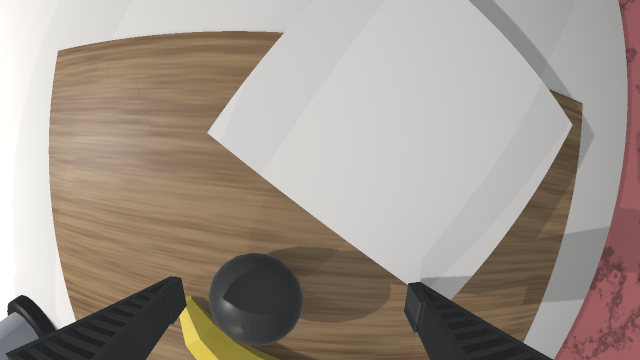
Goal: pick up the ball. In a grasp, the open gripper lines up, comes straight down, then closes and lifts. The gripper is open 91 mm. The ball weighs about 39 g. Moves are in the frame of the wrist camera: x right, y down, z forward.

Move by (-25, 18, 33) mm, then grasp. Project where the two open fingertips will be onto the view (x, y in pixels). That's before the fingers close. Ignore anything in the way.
(174, 295) and (337, 306)

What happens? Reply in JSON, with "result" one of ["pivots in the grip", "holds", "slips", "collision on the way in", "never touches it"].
{"result": "holds"}

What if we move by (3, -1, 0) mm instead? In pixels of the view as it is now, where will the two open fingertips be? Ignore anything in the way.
(189, 290) and (412, 294)

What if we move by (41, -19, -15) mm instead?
(273, 263) and (516, 251)

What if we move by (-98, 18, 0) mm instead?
(51, 291) and (176, 325)
